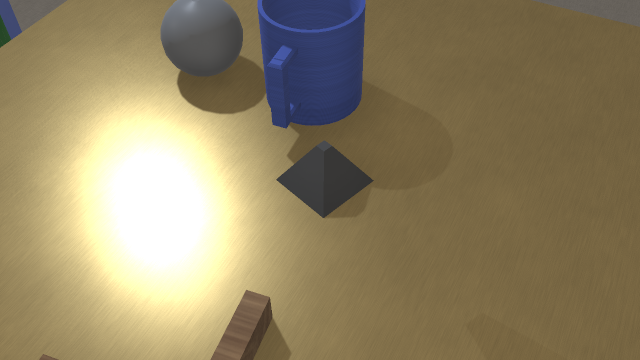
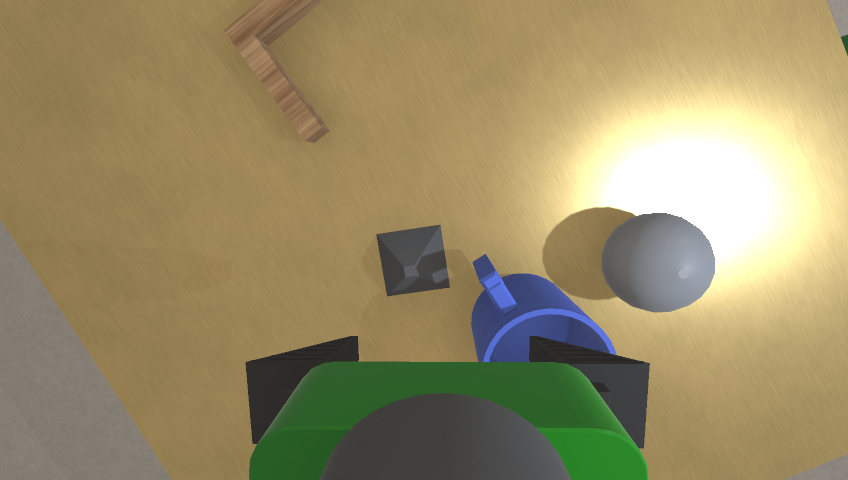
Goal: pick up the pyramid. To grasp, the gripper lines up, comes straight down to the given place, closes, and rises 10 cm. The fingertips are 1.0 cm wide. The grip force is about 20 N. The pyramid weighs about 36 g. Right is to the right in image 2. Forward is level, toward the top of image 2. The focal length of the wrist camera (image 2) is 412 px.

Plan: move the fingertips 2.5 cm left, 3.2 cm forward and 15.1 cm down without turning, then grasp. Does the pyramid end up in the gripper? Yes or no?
No

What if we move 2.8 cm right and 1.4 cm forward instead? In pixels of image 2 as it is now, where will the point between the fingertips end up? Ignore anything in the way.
(514, 315)

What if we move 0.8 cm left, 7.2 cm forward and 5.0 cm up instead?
(414, 160)
